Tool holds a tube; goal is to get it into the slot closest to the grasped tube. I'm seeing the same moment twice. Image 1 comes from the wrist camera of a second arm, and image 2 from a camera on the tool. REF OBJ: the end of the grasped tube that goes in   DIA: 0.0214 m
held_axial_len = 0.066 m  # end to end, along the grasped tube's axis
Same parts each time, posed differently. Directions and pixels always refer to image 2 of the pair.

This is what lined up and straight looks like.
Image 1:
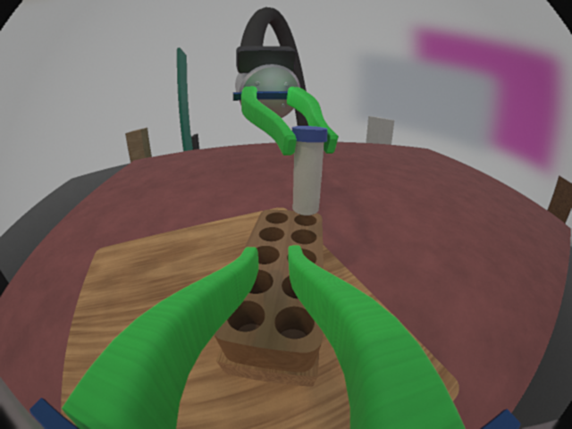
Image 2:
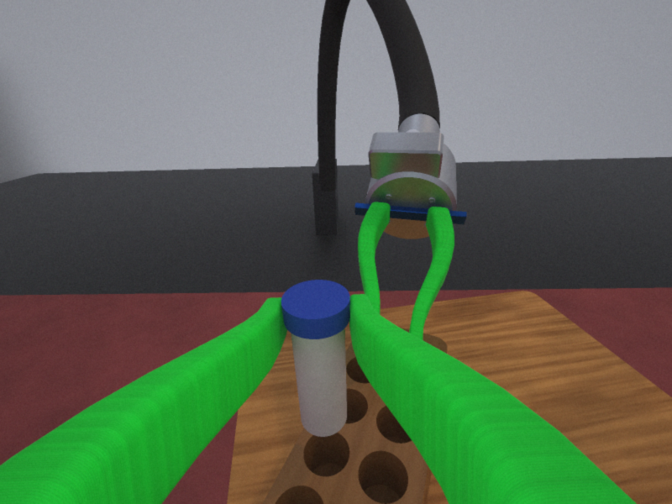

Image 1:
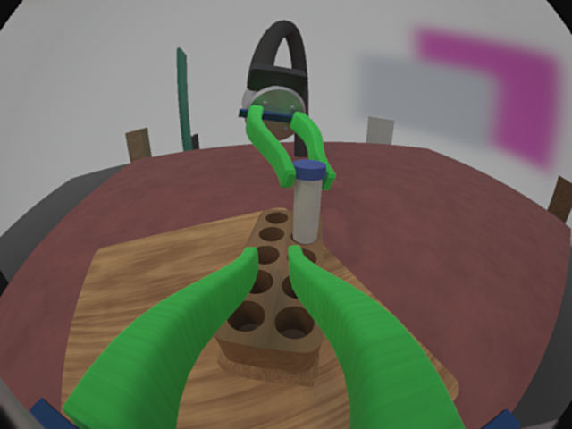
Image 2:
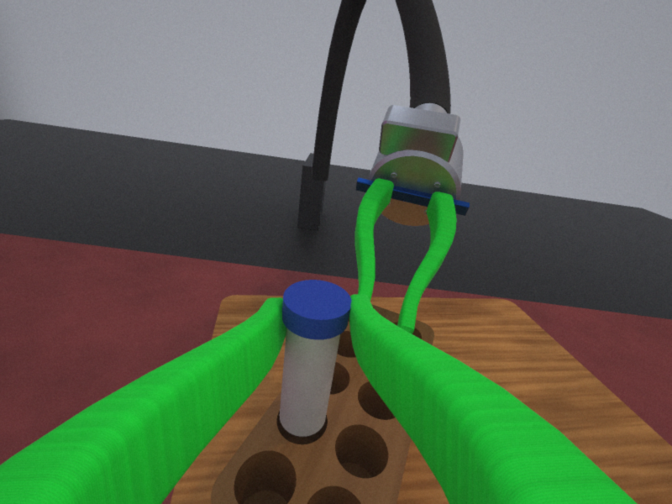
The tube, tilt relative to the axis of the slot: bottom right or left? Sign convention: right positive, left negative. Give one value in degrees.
0
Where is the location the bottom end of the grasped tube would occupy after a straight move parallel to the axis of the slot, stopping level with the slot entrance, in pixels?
(302, 416)
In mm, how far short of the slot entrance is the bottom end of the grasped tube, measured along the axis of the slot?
0 mm

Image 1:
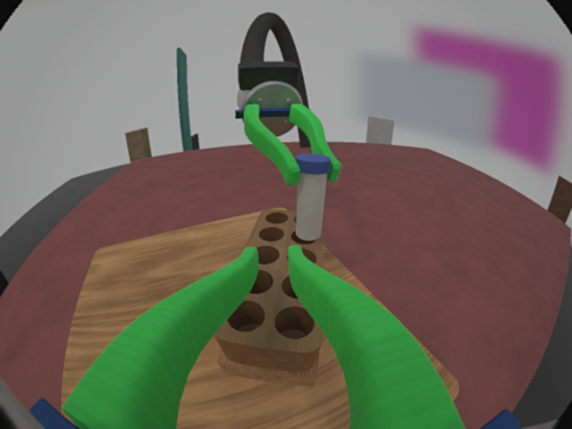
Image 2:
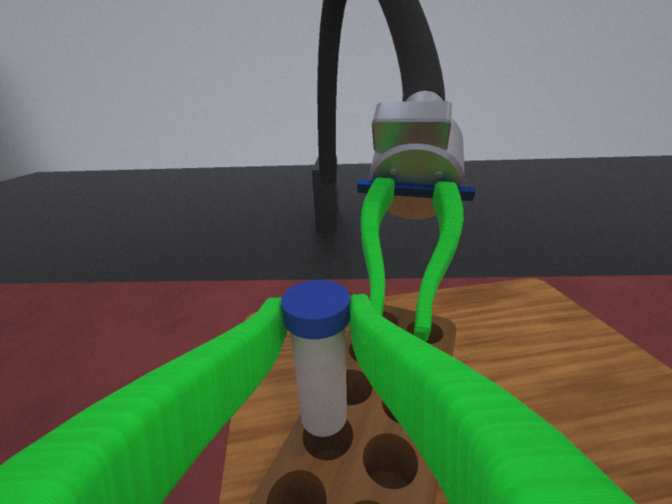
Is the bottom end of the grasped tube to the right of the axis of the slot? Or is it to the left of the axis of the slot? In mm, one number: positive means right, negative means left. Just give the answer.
-1
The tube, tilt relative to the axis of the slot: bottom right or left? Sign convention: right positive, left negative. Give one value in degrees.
0
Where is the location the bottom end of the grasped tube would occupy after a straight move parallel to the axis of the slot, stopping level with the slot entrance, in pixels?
(324, 424)
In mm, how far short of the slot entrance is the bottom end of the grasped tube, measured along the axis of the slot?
6 mm

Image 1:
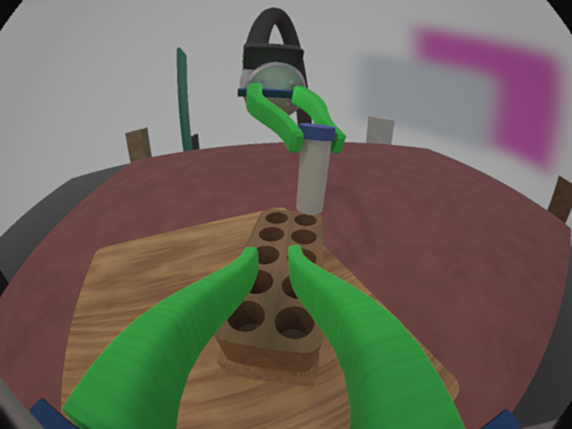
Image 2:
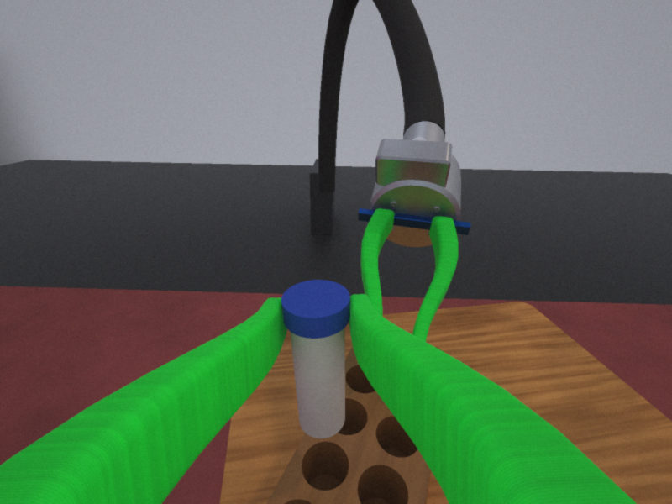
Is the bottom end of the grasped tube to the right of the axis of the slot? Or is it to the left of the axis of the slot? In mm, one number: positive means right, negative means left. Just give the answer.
-1
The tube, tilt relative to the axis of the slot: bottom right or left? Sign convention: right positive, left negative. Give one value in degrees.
2
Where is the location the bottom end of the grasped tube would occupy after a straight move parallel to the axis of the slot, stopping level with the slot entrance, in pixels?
(322, 456)
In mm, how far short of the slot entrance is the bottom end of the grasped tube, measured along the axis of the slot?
29 mm
